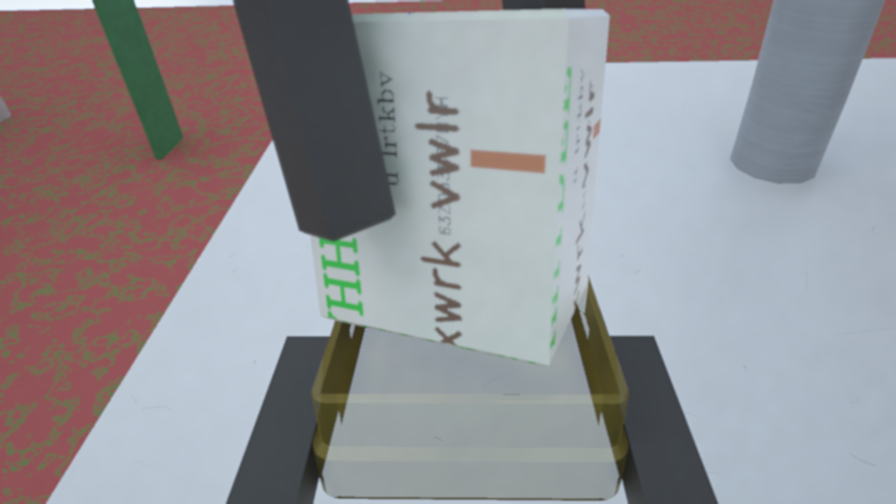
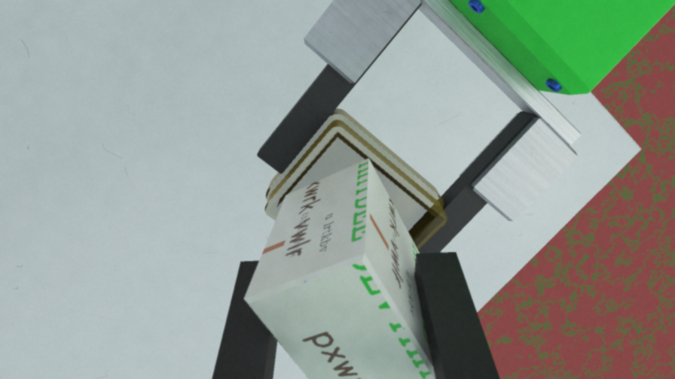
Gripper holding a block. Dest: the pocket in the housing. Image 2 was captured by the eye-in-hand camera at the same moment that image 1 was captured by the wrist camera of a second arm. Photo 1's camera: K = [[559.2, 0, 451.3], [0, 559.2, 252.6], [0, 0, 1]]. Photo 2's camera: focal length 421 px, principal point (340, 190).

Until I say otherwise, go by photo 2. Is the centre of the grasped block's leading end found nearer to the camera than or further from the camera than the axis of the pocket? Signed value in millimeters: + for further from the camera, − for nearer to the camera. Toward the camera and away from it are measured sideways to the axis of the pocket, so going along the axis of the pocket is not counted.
2.8
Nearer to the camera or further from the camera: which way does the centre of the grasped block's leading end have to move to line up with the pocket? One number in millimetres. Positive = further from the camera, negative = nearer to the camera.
-2.8
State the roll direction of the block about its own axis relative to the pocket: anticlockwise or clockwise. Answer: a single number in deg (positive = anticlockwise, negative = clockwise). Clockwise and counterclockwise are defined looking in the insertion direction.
-22
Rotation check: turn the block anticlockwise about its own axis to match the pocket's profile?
yes
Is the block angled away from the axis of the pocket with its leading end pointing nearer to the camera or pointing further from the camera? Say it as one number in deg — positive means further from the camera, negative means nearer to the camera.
-5
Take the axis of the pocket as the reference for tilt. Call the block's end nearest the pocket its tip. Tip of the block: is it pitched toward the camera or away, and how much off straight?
Toward, 5°
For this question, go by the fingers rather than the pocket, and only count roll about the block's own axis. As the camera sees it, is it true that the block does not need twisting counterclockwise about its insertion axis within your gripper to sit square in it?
Yes
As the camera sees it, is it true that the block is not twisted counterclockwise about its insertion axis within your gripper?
No
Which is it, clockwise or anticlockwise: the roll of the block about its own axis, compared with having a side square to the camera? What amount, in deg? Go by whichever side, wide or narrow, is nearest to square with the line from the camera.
anticlockwise, 31°
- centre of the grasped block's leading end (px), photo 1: (459, 303)
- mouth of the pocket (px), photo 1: (468, 323)
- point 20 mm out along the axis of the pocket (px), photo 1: (468, 229)
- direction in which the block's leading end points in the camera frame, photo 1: [0.02, 0.92, 0.39]
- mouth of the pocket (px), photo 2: (356, 214)
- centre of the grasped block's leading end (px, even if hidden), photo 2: (356, 226)
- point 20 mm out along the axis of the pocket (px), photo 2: (359, 243)
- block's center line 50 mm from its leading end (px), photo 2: (346, 343)
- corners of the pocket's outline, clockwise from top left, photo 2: (337, 138), (436, 219), (373, 281), (275, 210)
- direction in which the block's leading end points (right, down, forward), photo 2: [0.08, -0.47, 0.88]
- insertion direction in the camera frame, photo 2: [-0.01, -0.37, 0.93]
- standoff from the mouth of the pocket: 2.9 mm
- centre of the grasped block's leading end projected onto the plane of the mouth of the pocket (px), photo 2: (355, 222)
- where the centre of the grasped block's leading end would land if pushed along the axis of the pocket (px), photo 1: (460, 316)
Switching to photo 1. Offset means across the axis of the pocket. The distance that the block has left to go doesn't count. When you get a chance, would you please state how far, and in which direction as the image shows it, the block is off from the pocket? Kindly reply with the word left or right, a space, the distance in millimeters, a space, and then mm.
left 1.6 mm
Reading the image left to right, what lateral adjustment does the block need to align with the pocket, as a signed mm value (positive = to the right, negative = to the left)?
+1.6 mm
